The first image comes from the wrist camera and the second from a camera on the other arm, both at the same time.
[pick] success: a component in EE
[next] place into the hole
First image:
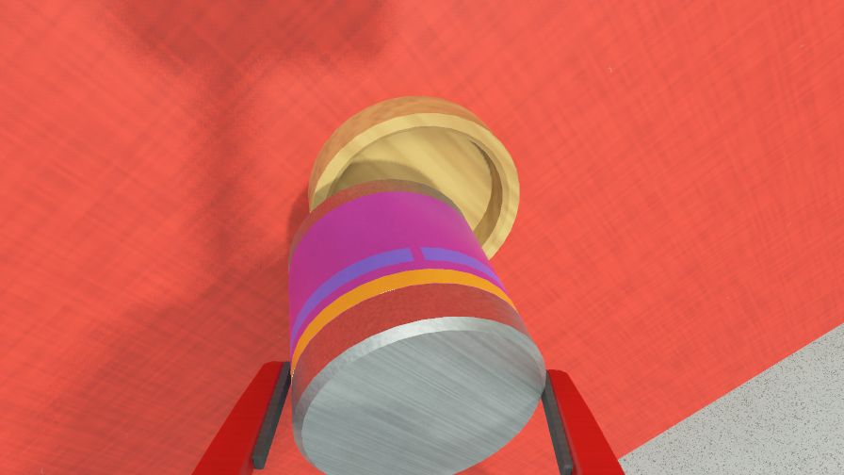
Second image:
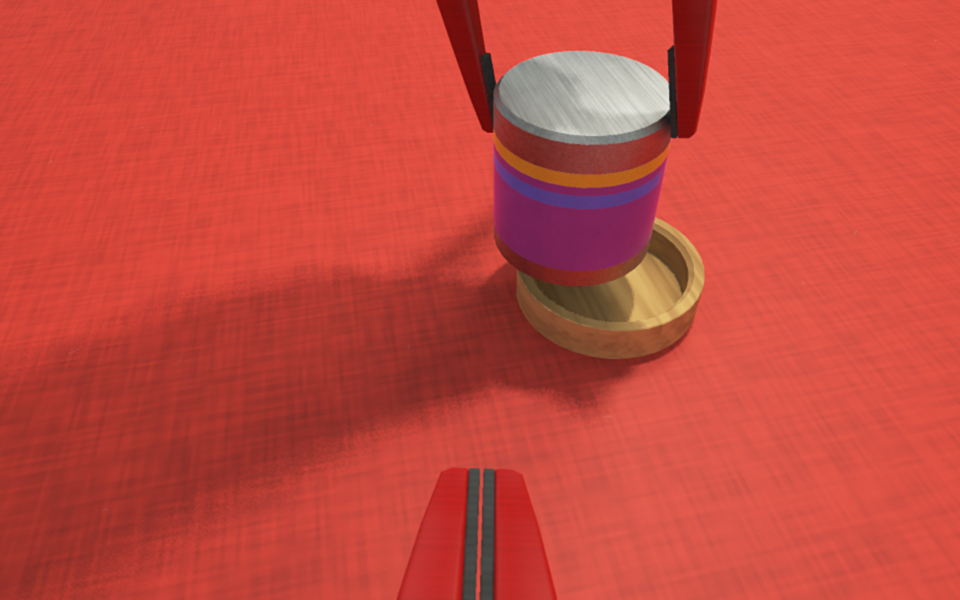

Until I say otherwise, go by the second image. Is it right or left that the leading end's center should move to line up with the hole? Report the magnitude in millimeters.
right, 17.6 mm
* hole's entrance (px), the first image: (419, 216)
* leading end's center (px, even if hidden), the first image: (382, 257)
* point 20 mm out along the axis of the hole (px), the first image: (432, 247)
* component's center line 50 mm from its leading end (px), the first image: (413, 367)
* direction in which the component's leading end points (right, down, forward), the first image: [-0.23, -0.57, 0.79]
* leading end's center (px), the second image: (570, 236)
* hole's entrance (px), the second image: (609, 261)
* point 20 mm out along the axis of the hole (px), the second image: (615, 225)
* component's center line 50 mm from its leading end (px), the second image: (581, 130)
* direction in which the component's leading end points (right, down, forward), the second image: [0.01, 0.71, 0.70]
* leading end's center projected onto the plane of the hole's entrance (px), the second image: (568, 259)
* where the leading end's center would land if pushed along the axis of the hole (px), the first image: (376, 236)
